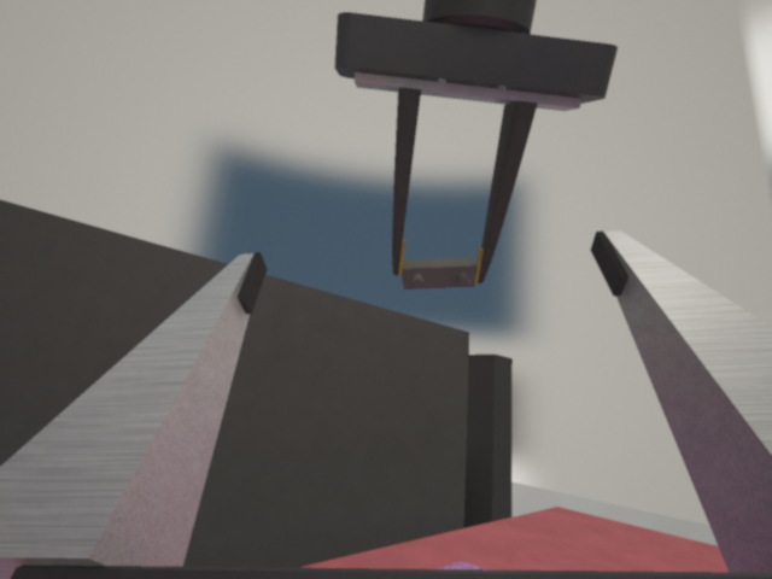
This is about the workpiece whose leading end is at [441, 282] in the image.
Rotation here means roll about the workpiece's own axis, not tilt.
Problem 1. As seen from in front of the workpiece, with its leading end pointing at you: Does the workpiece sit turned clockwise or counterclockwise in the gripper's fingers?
counterclockwise

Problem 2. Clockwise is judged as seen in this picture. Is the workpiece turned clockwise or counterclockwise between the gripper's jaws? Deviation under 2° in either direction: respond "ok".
counterclockwise

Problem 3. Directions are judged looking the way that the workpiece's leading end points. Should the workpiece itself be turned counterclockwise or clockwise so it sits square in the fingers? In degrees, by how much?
8° counterclockwise

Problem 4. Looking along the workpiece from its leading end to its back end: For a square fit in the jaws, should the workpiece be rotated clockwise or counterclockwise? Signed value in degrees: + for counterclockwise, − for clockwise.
-8
